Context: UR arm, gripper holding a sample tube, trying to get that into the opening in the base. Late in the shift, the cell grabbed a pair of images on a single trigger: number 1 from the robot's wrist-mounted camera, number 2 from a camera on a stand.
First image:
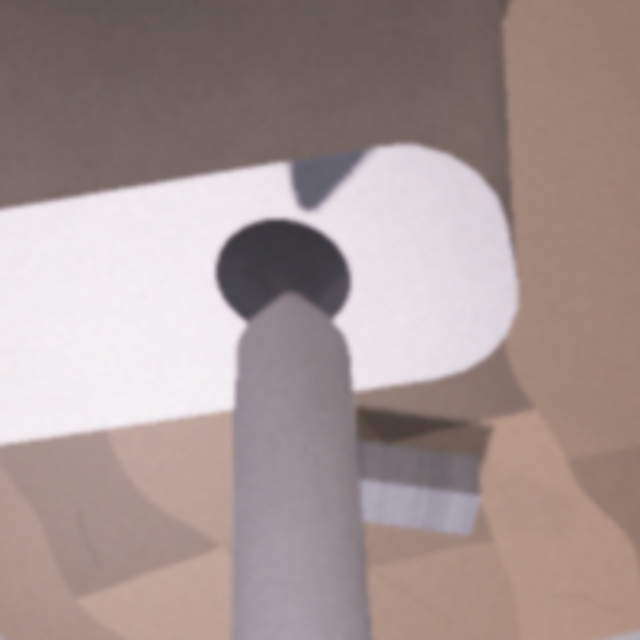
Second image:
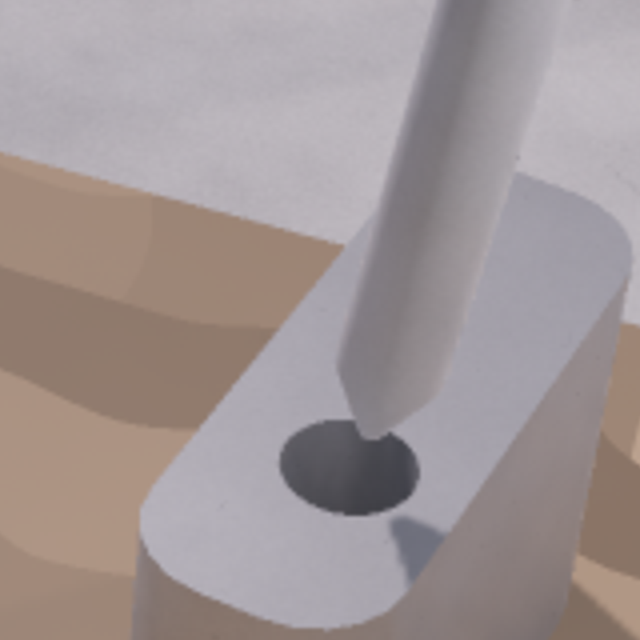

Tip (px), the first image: (291, 305)
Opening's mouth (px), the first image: (283, 278)
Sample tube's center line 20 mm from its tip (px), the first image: (294, 414)
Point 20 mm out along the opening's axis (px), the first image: (275, 408)
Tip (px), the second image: (371, 429)
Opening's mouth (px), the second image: (349, 466)
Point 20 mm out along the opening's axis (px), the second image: (369, 319)
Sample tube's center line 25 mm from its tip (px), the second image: (421, 266)
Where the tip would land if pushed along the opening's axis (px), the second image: (363, 486)
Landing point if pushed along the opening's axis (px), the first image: (294, 255)
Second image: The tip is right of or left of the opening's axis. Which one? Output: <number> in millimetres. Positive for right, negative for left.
1.7
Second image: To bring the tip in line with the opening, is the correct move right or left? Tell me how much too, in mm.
1.7 mm left
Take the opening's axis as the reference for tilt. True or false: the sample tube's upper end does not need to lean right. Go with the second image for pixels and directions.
true
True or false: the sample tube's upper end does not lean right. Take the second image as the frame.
false
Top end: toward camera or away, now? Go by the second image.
toward
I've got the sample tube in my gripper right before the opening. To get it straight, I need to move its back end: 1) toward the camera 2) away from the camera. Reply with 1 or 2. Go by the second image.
2
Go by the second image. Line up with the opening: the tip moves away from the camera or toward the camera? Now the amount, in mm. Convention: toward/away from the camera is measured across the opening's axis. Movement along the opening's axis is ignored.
2.6 mm away
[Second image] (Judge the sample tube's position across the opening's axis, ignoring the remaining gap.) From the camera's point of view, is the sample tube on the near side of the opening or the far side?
The near side.
